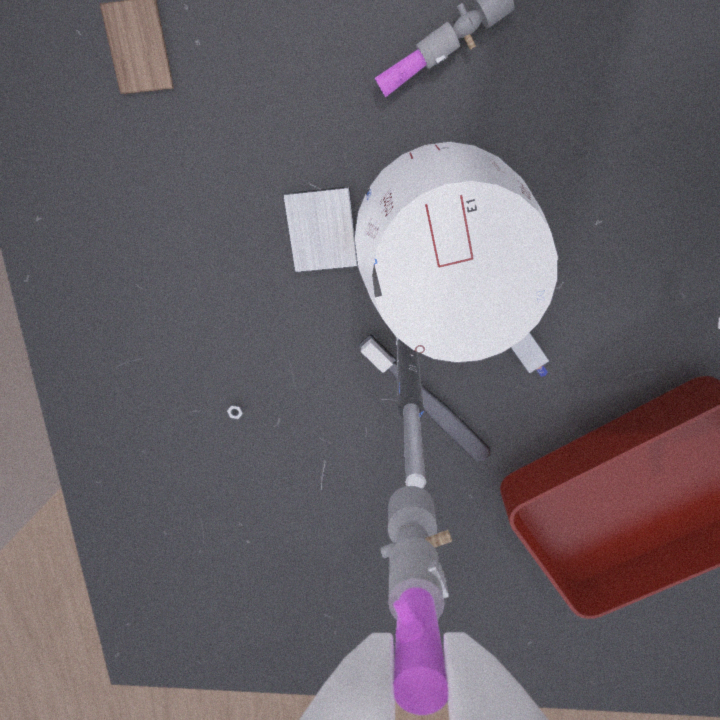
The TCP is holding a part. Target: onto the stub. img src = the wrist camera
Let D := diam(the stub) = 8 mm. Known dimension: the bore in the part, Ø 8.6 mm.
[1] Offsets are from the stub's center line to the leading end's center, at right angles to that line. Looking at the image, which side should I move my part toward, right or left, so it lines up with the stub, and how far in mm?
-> Right, 2.1 mm

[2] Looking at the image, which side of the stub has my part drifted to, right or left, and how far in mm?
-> Left, 2.1 mm

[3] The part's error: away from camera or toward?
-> Toward the camera.

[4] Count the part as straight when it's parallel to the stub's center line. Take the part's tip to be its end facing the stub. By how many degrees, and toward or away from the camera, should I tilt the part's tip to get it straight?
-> 10 degrees, toward the camera.
